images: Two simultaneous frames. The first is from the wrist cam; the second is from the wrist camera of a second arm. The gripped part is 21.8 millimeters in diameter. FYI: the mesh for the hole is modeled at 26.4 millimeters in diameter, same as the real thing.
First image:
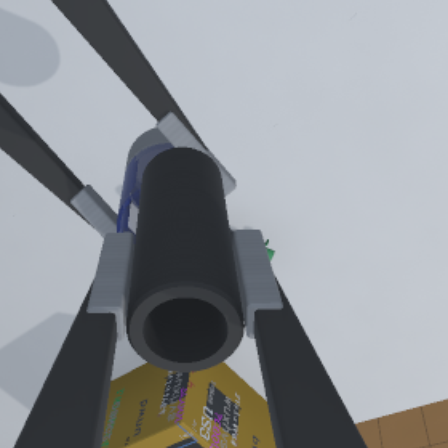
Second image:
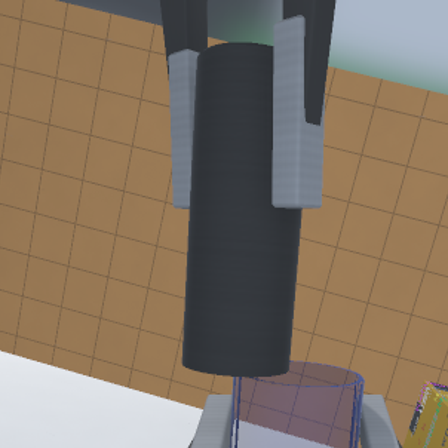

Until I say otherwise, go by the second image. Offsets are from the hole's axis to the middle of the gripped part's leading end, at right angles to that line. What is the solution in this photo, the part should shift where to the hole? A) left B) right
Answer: B

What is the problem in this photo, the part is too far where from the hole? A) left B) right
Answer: A

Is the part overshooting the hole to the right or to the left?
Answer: left

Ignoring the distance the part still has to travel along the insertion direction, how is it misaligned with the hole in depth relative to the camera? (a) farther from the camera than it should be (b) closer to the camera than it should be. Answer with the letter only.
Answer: b

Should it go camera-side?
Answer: No.

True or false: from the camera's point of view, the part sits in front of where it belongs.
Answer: True
